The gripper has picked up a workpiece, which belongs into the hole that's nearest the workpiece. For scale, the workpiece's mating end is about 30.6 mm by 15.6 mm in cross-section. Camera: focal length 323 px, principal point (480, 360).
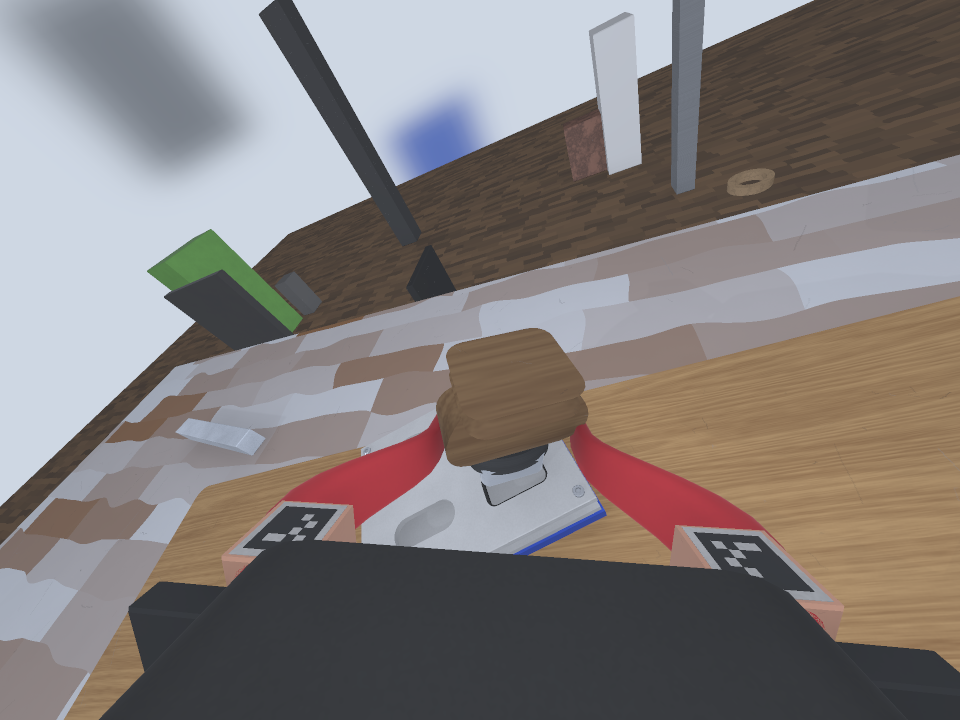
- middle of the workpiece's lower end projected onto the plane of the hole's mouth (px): (512, 470)
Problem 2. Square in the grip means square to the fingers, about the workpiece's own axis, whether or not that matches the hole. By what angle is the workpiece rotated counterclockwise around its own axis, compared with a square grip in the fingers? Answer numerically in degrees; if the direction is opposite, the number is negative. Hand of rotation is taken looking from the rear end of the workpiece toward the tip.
20
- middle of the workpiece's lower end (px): (509, 465)
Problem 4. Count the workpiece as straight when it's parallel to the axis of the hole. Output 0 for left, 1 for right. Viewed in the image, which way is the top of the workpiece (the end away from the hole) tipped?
1
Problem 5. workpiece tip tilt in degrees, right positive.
-20
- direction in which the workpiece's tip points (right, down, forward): [0.05, 0.74, 0.68]
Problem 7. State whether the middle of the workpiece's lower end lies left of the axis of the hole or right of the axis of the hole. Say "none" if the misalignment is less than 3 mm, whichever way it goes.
none
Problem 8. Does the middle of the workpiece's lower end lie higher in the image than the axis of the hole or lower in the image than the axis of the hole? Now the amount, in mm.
higher, 3.8 mm
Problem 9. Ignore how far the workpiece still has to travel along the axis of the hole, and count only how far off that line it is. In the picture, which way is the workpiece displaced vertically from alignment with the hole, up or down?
Up
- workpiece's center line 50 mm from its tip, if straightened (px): (467, 411)
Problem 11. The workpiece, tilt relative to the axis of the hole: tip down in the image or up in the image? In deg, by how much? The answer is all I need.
down, 3°
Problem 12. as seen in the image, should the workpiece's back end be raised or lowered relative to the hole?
it should be lowered.
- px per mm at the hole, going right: 1.9
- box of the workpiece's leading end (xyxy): [476, 445, 542, 488]
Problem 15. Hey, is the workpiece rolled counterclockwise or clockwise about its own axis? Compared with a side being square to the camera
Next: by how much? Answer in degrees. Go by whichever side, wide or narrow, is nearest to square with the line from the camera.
counterclockwise, 21°
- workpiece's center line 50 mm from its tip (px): (510, 400)
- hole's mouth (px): (513, 477)
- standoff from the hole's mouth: 5.3 mm
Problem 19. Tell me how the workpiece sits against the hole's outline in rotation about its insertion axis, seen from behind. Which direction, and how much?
Clockwise, 2 degrees
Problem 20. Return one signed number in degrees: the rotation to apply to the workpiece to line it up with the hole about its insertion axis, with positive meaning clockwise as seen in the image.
-2
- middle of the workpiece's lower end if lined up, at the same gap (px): (509, 473)
